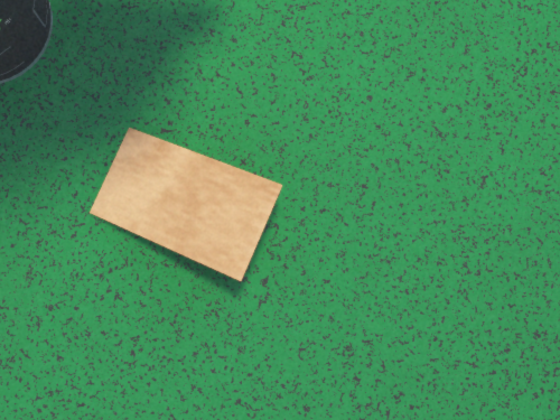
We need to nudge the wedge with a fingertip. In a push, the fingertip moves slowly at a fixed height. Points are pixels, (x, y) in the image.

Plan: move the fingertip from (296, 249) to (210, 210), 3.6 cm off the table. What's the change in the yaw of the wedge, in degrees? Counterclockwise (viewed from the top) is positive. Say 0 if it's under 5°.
0
